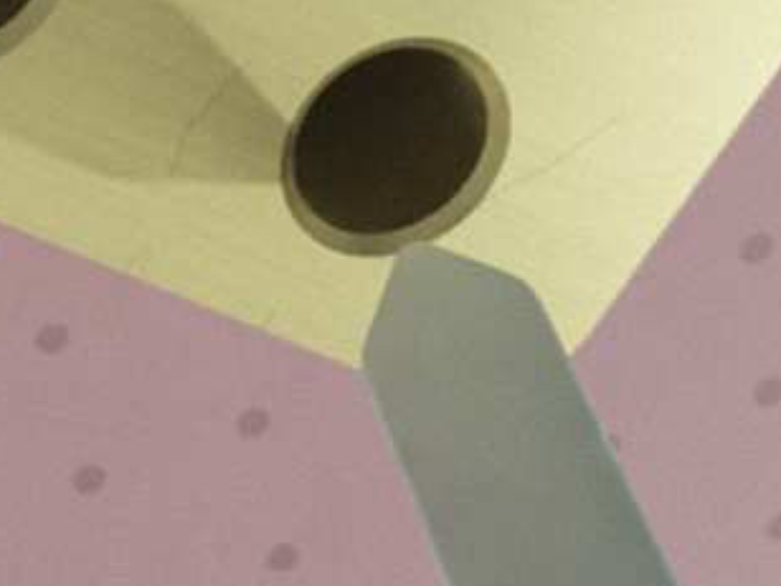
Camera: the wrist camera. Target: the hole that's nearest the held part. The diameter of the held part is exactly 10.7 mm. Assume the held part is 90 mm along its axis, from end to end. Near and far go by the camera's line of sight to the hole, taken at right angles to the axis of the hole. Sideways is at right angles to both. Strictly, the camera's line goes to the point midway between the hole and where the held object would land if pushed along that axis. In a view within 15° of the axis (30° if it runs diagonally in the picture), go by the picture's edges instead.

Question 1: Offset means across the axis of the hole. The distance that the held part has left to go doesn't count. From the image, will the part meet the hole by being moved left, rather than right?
No
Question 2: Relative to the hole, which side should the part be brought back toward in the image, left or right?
Right
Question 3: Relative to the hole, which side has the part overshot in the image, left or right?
Left
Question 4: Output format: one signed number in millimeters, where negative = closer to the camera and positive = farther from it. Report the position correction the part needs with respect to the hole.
-3.3
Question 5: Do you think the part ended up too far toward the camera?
No
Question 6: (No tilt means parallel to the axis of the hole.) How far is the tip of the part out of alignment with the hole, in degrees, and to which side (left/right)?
6.5 degrees, right
